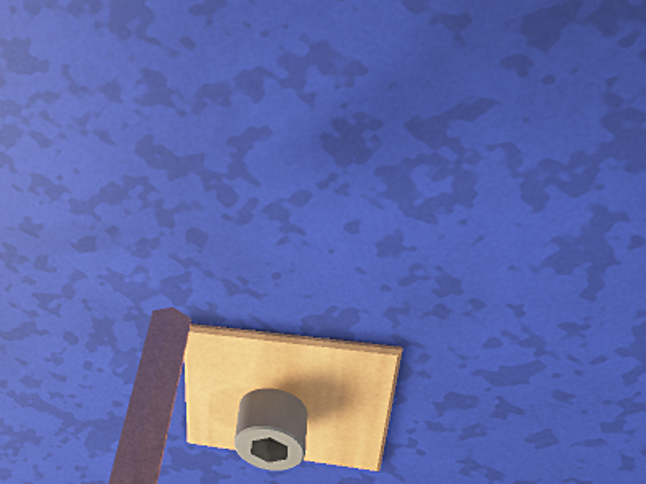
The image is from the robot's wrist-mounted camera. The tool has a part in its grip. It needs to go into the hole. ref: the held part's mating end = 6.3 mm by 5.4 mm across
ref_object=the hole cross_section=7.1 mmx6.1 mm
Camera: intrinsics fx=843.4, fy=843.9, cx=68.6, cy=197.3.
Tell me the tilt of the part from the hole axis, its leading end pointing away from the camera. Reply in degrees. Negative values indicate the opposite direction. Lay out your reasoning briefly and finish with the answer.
Leading end at (171, 319)
20 mm back along its center line: (143, 439)
If it were straight, that would be at (145, 434)
The difference has a component of 4.8 px farther from the camera
At about 4.88 px/mm, that's 4.8 / 4.88 = 1.0 mm
Its back end leans asin(1.0 / 20) = 3° that way, so its leading end points closer to the camera
Answer: -3

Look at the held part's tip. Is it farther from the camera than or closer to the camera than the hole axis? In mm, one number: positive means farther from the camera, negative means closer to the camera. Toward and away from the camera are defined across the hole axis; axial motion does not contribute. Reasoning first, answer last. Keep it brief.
Leading end at (171, 319), hole at (269, 450)
Gap along the axis ≈ 8.2 mm
Pushed straight in, it lands at (180, 280)
Its miss has a component of 150.3 px closer to the camera
Scale that way ≈ 4.12 px/mm
Offset = 150.3 / 4.12 = 36.5 mm
Answer: -36.5

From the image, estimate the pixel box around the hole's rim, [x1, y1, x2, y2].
[250, 437, 287, 462]

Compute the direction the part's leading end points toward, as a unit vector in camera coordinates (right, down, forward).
[0.26, -0.64, 0.72]

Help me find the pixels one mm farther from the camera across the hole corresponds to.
3.6
